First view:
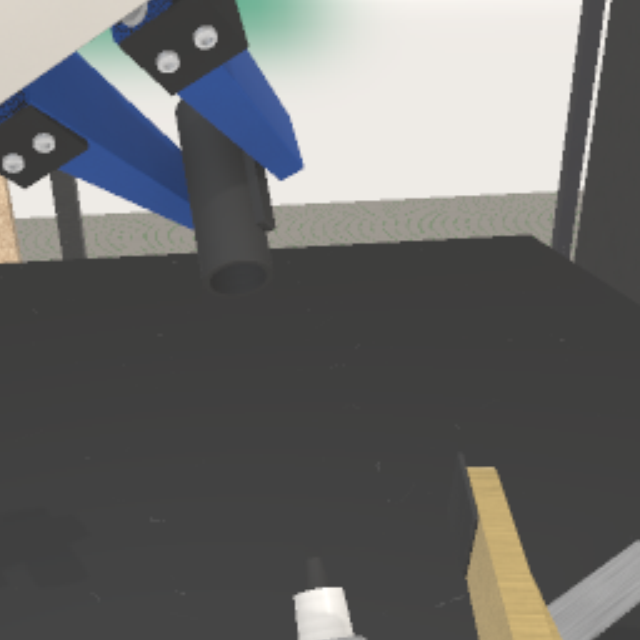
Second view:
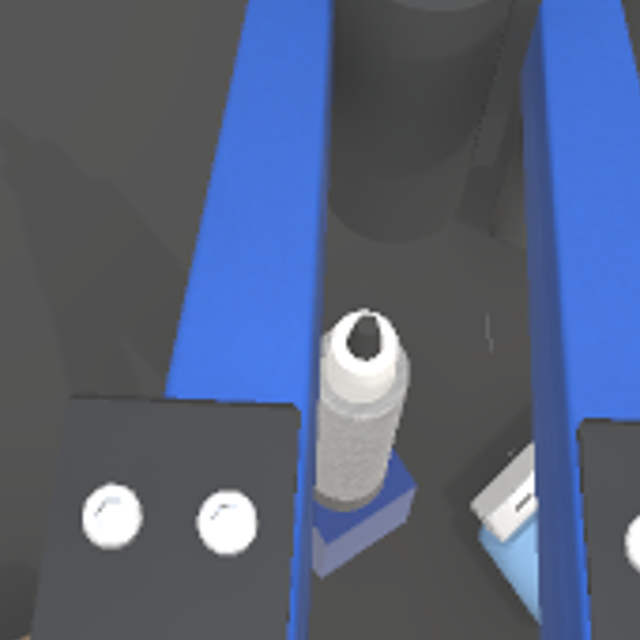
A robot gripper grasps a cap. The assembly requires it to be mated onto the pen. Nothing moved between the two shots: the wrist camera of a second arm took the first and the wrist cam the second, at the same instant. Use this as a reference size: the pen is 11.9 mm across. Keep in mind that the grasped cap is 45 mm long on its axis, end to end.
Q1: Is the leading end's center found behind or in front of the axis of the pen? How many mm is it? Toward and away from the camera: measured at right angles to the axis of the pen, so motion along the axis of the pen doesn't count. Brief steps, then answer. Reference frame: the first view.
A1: The first view: leading end at (238, 279), pen at (312, 559)
The second view: leading end at (391, 179), pen at (367, 324)
Let g be the gap along the axis, d the offset away from the first view's camera, and s the offset to the right in the first view
s ≈ -5.4 mm
In the first view it looks 65.3 mm out along the axis: 0.98 g - 0.19 d = 65.3
In the second view it looks 16.4 mm out along the axis: 0.39 g + 0.77 d + 0.5 s = 16.4
Solving: g = 65.1 mm, d = -8.1 mm
=> 8.1 mm in front
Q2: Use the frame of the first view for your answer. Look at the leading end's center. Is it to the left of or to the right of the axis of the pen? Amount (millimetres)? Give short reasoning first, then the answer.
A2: Leading end at (238, 279), pen at (312, 559)
Gap along the axis ≈ 65.0 mm
Pushed straight on, it lands at (286, 556)
Its miss has a component of 25.2 px to the left
Scale that way ≈ 4.66 px/mm
Offset = 25.2 / 4.66 = 5.4 mm
=> 5.4 mm left
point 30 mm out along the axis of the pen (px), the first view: (289, 431)
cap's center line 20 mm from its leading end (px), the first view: (225, 202)
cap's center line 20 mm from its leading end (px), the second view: (407, 86)
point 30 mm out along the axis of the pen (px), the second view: (382, 239)
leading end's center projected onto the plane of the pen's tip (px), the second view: (355, 383)
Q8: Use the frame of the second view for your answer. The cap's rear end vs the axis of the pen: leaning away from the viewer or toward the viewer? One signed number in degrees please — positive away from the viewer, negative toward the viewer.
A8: 0
